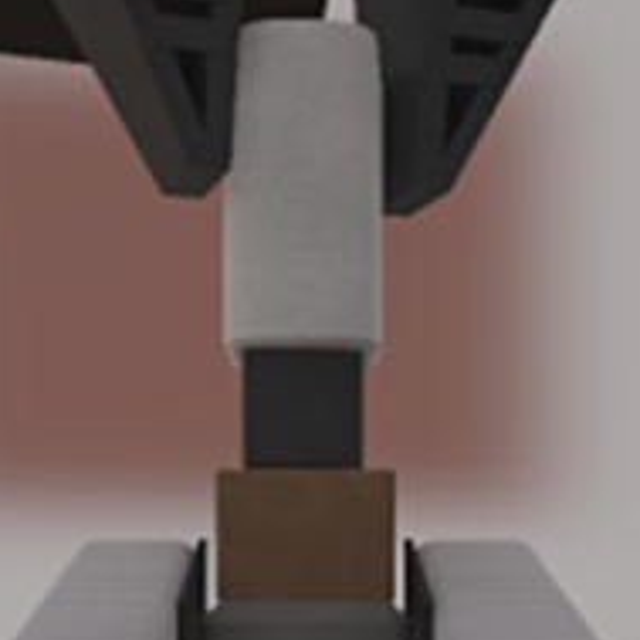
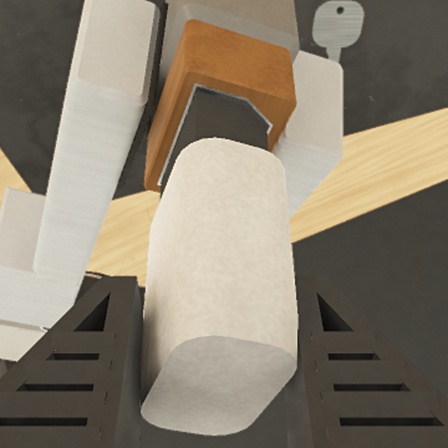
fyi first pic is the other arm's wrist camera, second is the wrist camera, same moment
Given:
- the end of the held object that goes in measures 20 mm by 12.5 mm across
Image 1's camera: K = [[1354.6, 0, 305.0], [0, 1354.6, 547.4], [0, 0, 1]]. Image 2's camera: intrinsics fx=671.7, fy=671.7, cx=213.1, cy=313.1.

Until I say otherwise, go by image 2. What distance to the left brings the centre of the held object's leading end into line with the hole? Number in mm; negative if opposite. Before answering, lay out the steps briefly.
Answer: Tip at [214, 150], hole at [215, 148]
Gap along the axis ≈ 0.4 mm
Pushed straight in, it lands at [214, 148]
Its miss has a component of 1.2 px to the left
Scale that way ≈ 6.16 px/mm
Offset = 1.2 / 6.16 = 0.2 mm
Answer: -0.2

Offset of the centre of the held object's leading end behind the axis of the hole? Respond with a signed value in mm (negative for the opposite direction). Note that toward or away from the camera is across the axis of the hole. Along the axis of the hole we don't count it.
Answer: 0.0
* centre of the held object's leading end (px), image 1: [303, 472]
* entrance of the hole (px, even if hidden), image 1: [305, 476]
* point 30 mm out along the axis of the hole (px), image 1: [305, 201]
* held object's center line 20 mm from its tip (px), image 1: [303, 288]
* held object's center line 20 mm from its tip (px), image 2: [214, 242]
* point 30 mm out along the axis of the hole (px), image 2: [215, 295]
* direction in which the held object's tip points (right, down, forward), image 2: [0.00, -0.81, 0.59]
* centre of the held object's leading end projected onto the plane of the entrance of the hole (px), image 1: [303, 476]
